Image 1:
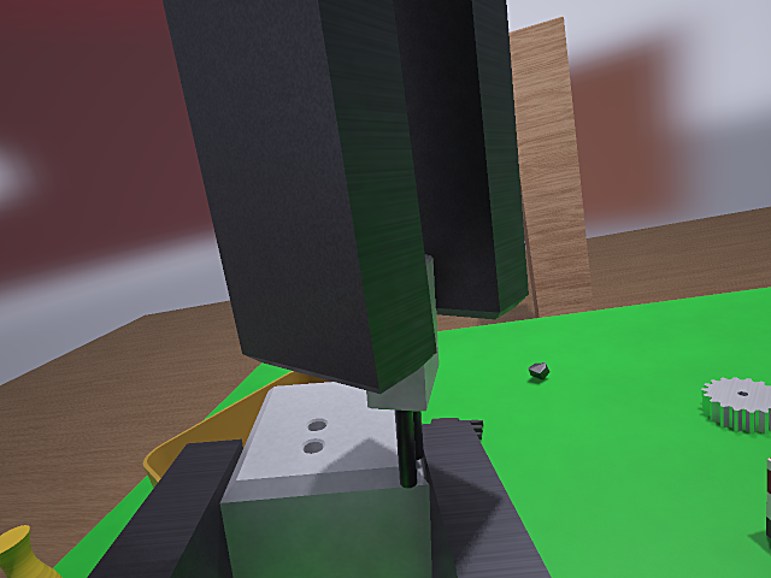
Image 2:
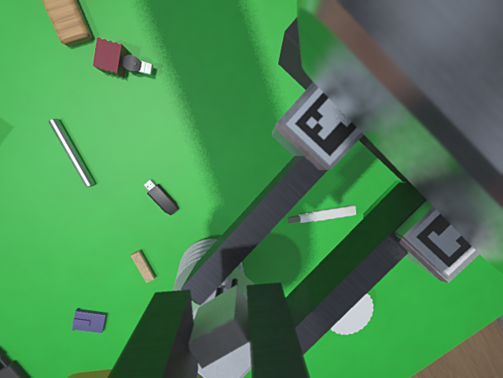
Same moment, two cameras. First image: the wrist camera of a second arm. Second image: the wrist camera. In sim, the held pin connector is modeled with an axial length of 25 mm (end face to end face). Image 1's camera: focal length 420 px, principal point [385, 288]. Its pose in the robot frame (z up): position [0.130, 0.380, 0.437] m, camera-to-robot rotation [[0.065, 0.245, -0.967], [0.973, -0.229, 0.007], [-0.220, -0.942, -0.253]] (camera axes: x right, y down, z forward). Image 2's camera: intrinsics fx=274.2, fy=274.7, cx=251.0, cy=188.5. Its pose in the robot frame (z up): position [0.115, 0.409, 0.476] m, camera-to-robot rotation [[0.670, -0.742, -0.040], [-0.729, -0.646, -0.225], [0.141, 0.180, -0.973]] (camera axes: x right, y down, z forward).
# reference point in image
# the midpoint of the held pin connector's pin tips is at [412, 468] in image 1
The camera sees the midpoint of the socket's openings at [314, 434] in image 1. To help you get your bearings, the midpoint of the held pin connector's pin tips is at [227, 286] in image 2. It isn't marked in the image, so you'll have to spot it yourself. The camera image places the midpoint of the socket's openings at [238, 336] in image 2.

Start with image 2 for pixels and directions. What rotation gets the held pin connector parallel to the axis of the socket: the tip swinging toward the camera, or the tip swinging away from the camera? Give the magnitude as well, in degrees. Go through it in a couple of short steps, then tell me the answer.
If it were straight, the held pin connector would be seen about 24° from end-on
It's seen about 26° from end-on
Its back end leans 26 - 24 = 2° away from the camera, so its tip points toward the camera
So: Away, 2 degrees
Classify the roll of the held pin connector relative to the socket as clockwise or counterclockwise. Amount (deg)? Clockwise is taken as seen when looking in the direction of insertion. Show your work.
Across its tip, its midline runs from [217, 292] to [238, 280]
Matched to the socket, that would run from [219, 294] to [235, 277]
So it's rolled about 17° clockwise
So: Clockwise, 17 degrees
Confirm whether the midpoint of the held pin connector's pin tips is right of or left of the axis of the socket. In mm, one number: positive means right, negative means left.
-4.7
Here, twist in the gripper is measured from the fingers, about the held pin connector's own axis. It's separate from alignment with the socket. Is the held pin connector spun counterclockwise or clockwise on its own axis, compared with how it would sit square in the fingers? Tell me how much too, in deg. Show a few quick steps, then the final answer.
Across its tip, its midline runs from [217, 292] to [238, 280]
Square in the fingers, that would run from [215, 286] to [239, 285]
So it's rolled about 28° counterclockwise
So: Counterclockwise, 28 degrees
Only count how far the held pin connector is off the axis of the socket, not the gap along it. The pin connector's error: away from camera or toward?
Toward the camera.
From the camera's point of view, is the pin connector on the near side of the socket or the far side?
The near side.
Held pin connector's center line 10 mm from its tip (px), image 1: [407, 390]
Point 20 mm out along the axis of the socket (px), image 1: [300, 295]
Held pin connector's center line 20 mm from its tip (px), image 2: [220, 329]
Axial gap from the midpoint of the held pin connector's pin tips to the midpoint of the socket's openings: 0.2 mm
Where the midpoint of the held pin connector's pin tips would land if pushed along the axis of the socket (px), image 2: [227, 285]
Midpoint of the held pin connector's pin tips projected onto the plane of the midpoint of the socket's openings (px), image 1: [412, 469]
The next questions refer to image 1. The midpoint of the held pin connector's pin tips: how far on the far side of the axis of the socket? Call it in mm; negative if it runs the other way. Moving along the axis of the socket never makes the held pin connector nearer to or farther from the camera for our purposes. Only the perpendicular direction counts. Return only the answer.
-9.5
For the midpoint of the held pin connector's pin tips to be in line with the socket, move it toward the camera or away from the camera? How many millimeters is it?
Away, 9.5 mm
